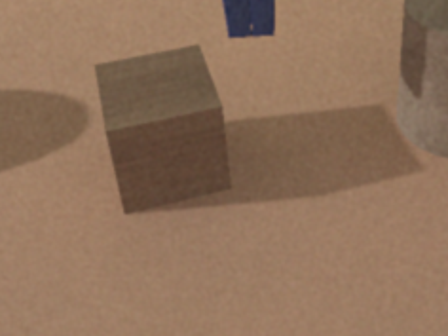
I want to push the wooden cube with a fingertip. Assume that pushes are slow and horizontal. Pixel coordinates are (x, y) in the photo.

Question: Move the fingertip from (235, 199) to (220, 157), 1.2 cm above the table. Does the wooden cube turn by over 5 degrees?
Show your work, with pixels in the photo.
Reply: In the photo, it goes mostly up.
The center of mass is at (162, 126). Projected to the push's height, it's at (165, 144).
The push's line passes right of the center of mass.
Pushing up, right of the center of mass, turns it counterclockwise.
Answer: Yes
